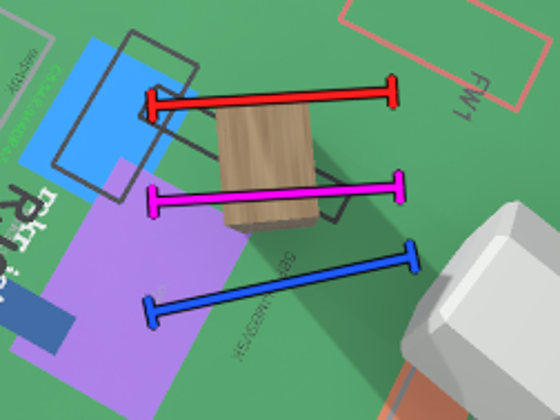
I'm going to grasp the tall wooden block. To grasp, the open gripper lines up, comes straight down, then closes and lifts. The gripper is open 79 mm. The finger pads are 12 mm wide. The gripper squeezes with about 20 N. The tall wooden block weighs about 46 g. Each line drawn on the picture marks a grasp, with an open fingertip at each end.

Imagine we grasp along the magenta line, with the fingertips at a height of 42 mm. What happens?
It's held firmly, and lifts cleanly.
